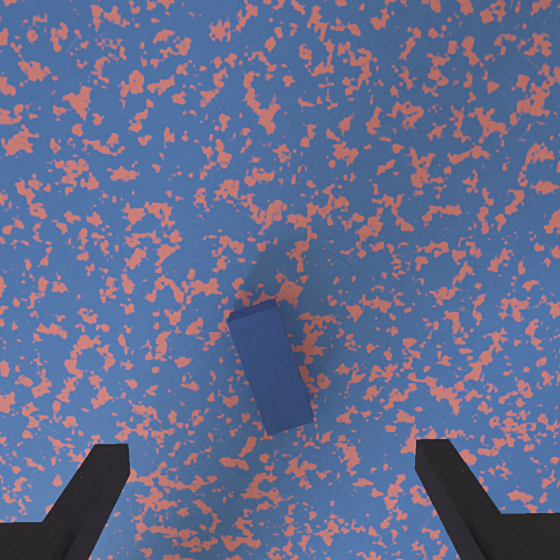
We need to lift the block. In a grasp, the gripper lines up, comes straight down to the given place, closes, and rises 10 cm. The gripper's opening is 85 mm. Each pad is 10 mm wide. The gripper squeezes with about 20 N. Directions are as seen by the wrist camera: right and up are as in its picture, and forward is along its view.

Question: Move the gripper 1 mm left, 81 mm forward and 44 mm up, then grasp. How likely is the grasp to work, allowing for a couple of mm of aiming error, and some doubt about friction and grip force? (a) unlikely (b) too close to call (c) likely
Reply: a

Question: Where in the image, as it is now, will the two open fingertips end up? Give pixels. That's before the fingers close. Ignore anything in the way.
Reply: [182, 298] and [363, 297]

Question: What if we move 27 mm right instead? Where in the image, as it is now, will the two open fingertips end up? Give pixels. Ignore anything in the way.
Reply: [220, 457] and [504, 453]

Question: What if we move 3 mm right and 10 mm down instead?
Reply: [140, 490] and [425, 485]

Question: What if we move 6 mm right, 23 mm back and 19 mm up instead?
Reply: [125, 417] and [465, 412]
